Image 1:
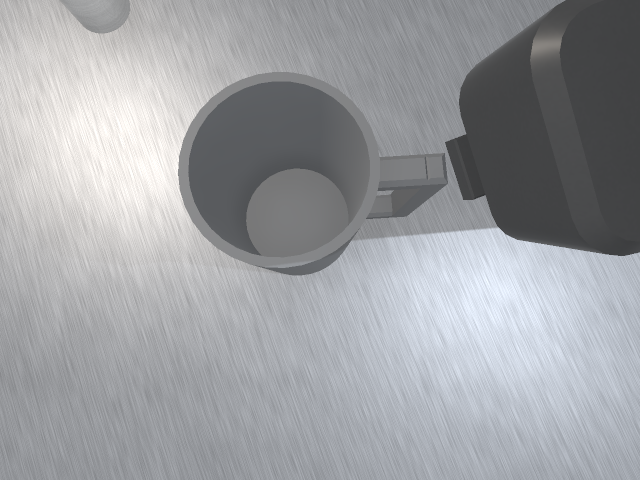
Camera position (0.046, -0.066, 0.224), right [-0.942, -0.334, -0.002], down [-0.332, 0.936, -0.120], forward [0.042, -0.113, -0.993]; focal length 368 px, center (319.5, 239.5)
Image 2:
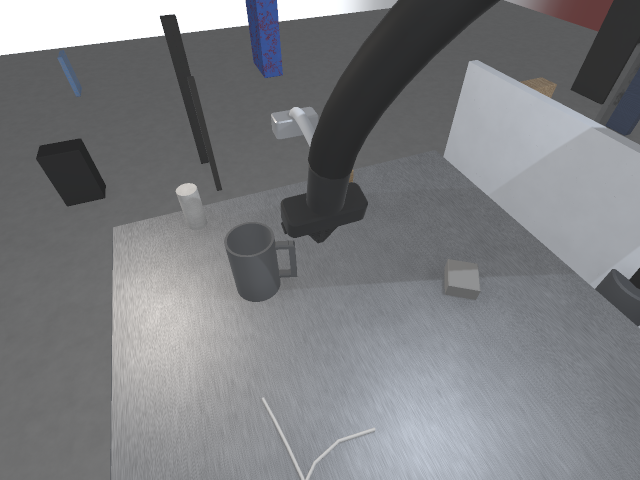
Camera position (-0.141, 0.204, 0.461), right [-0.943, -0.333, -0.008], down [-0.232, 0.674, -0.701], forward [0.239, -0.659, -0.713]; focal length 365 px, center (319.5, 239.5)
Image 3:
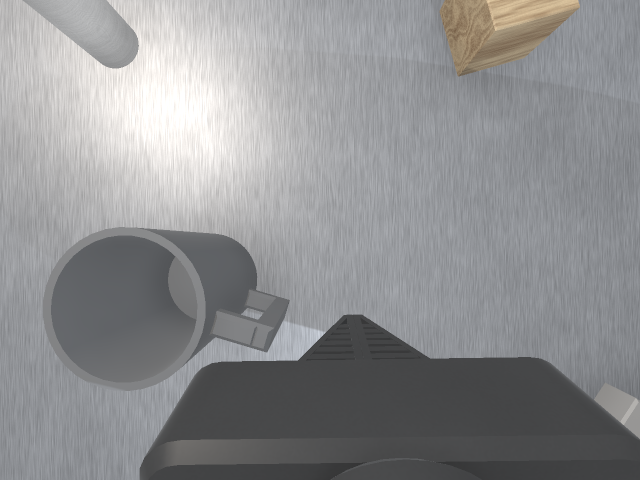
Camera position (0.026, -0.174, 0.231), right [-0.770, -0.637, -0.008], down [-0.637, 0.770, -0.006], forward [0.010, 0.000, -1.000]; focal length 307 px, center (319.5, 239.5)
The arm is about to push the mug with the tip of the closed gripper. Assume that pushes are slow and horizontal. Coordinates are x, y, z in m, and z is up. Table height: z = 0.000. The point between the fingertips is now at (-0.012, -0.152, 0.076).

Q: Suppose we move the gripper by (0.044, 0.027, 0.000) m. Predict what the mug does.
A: It slides along with almost no turn.

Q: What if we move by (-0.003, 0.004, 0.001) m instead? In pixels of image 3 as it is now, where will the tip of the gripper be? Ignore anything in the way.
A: (352, 334)

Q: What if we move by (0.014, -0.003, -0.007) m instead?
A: (334, 298)

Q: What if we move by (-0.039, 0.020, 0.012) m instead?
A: (392, 417)

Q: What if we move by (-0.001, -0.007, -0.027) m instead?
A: (356, 302)

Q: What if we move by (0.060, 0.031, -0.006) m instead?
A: (226, 292)

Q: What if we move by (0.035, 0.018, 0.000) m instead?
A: (276, 307)

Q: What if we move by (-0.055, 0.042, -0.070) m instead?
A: (364, 390)

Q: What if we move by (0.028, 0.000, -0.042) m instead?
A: (312, 277)
